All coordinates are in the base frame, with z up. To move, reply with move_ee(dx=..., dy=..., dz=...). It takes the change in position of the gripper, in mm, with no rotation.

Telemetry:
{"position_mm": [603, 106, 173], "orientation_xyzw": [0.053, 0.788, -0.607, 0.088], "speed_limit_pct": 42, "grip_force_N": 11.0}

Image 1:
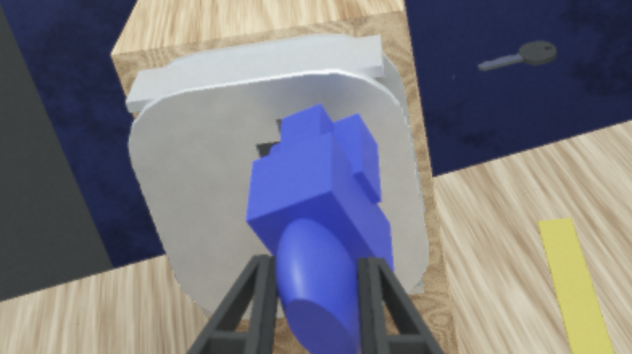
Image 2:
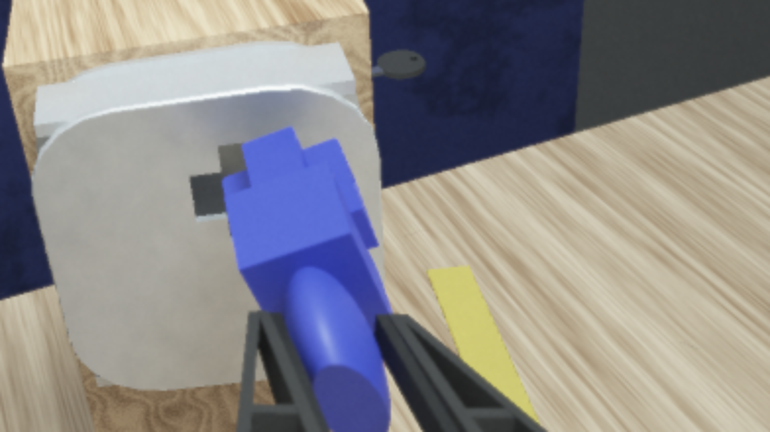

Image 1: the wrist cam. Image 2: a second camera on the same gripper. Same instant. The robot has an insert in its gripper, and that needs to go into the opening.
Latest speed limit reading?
42%
